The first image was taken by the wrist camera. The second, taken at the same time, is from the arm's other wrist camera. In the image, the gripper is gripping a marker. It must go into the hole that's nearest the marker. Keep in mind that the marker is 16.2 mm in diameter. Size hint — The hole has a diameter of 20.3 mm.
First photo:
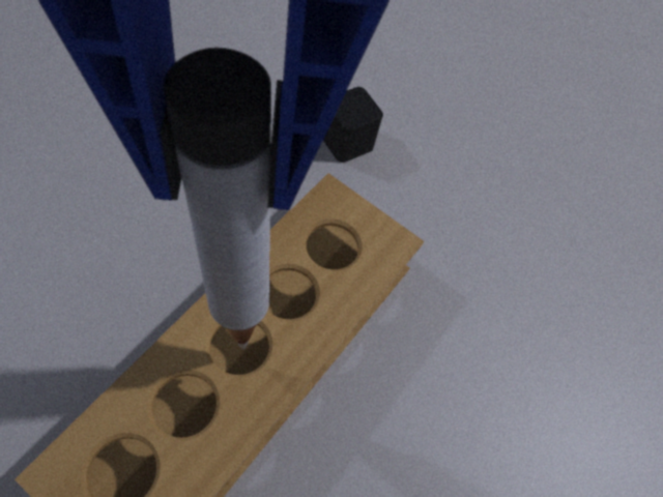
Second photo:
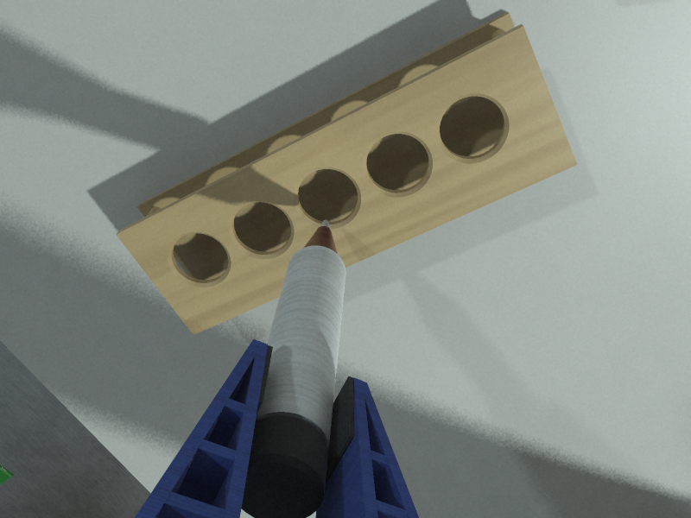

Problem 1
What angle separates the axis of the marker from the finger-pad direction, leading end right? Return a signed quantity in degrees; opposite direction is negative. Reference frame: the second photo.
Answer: 2
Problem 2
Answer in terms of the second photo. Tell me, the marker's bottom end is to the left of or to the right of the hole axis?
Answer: right
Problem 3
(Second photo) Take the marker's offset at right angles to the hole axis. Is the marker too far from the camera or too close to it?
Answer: Too far from the camera, by 4.0 mm.
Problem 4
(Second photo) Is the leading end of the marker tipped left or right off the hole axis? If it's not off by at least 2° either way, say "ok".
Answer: ok
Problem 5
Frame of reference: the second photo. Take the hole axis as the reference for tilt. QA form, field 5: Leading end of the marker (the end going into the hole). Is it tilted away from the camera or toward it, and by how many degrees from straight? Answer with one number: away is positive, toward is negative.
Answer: 2°
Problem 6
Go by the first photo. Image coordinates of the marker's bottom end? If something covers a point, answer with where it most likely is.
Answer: (243, 346)
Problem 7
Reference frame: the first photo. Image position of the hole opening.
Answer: (239, 344)
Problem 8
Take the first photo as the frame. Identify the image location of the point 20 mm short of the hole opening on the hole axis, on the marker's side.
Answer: (237, 323)
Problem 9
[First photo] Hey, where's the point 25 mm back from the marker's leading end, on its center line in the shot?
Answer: (240, 315)
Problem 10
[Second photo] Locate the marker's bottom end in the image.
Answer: (325, 222)
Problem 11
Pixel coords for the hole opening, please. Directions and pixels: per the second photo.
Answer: (327, 198)
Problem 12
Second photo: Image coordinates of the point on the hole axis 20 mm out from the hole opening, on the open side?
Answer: (323, 225)
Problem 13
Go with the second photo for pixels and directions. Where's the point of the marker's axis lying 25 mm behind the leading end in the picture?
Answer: (319, 256)
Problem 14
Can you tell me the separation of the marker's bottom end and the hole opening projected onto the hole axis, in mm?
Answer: 9.2
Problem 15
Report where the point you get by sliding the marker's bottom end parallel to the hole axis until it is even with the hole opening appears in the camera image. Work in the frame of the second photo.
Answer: (327, 210)
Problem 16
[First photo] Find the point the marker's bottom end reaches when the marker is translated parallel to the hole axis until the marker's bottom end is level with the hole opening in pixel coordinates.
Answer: (243, 355)
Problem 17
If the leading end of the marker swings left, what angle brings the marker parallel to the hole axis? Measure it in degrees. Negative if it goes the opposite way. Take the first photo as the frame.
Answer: 1
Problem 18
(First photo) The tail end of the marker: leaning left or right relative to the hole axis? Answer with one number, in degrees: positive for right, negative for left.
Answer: -1
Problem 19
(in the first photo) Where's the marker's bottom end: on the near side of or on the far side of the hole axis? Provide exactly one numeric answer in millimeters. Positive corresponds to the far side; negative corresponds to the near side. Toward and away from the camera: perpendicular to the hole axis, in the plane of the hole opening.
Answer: -3.9
